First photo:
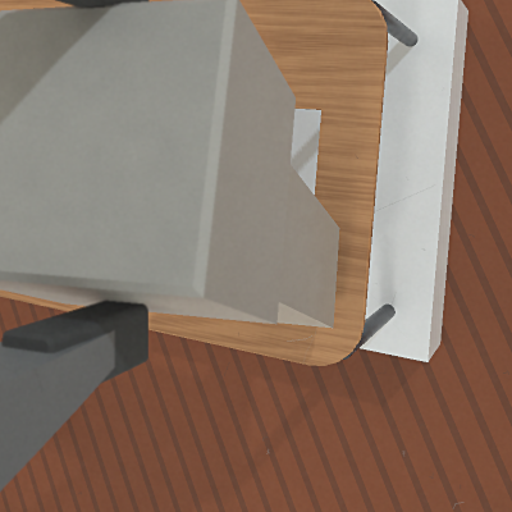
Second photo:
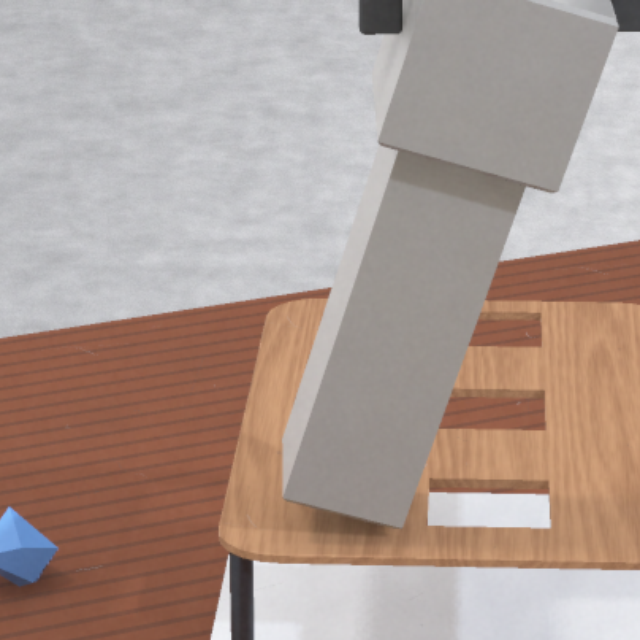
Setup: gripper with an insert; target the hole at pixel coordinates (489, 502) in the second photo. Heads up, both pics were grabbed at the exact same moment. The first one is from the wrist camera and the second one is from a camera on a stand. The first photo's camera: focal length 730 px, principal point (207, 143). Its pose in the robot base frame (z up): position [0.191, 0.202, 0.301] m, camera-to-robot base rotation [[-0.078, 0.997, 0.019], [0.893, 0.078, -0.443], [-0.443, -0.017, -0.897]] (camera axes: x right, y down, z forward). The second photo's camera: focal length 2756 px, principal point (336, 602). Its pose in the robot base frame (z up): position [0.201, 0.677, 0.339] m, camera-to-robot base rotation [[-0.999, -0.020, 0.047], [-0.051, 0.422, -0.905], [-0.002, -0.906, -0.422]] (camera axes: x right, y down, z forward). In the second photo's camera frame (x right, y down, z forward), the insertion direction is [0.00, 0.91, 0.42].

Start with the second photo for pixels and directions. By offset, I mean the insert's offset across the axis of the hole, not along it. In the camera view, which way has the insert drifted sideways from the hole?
To the left
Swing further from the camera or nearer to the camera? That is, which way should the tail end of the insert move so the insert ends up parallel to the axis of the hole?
Further
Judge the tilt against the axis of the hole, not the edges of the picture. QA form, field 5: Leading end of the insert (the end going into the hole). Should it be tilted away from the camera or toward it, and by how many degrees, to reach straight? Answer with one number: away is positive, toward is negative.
-6°
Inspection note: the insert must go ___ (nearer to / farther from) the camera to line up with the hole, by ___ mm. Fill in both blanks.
Farther from, 9.4 mm
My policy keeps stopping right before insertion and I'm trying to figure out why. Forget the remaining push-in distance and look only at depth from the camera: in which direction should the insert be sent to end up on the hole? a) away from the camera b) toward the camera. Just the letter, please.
a
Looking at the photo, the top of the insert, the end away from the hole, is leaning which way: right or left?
right
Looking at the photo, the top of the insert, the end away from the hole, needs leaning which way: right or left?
left
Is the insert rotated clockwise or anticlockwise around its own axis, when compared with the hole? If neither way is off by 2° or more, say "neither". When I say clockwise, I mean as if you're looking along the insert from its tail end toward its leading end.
Anticlockwise
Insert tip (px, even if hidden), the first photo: (288, 274)
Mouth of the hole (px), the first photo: (272, 153)
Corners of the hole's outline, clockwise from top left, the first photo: (234, 104), (321, 109), (313, 205), (227, 194)
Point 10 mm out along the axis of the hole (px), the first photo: (259, 153)
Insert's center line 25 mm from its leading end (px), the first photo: (265, 259)
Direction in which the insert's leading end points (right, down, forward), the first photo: [0.32, 0.31, 0.90]
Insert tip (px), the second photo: (339, 487)
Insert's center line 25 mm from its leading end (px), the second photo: (374, 386)
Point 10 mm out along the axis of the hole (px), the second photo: (490, 459)
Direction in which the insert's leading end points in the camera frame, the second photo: [-0.29, 0.82, 0.50]
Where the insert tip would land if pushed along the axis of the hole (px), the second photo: (339, 518)
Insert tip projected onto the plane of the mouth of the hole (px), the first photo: (297, 270)
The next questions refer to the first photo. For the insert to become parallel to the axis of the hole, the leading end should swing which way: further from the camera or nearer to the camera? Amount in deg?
10° nearer
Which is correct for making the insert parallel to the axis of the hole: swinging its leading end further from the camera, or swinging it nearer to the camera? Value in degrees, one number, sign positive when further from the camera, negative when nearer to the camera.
-10
